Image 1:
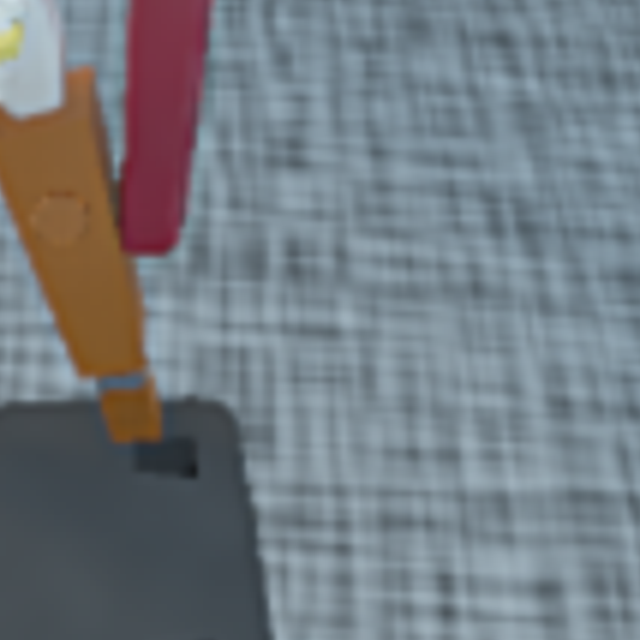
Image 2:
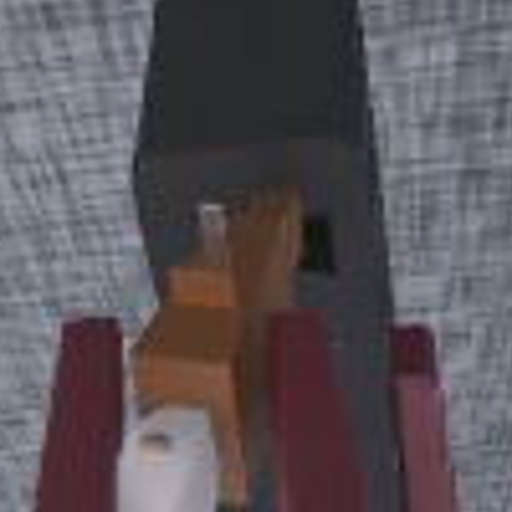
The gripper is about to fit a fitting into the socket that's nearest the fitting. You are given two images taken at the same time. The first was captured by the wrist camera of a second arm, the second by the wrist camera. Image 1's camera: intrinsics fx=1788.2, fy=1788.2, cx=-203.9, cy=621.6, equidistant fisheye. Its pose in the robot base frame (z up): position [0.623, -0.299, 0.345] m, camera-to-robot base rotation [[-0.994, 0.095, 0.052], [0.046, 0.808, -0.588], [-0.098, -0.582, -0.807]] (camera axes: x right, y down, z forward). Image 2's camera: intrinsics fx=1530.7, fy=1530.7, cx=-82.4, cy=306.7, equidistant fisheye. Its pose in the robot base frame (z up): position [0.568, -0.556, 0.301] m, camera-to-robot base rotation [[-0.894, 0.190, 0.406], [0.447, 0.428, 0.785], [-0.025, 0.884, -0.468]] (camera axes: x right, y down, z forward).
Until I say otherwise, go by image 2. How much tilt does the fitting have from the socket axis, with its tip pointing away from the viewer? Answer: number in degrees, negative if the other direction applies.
-1

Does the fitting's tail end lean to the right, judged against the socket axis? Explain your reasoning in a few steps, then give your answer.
Tip at (279,214)
30 mm back along its center line: (201,404)
If it were straight, that would be at (274,406)
The difference has a component of 72.6 px to the left
At about 10.41 px/mm, that's 72.6 / 10.41 = 7.0 mm
Its tail end leans asin(7.0 / 30) = 13° that way, so its tip points to the right
Answer: No

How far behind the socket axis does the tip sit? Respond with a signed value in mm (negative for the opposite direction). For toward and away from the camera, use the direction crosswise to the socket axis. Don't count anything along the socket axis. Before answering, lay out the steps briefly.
Image 2: tip at (279,214), socket at (307,246)
Image 1: tip at (137,426), socket at (164,456)
Let g be the gap along the axis, d the offset away from image 2's camera, and s the offset to the right in image 2
s ≈ -3.1 mm
In image 2 it looks -3.5 mm out along the axis: 0.62 g + 0.78 d + 0.01 s = -3.5
In image 1 it looks 3.0 mm out along the axis: 0.89 g - 0.45 d - 0.04 s = 3.0
Solving: g = 0.7 mm, d = -5.0 mm
Answer: -5.0
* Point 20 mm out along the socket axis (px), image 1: (160,259)
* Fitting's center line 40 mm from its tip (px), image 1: (18,40)
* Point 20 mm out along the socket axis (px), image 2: (306,369)
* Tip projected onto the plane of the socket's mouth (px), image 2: (279,210)
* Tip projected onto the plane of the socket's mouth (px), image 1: (137,432)
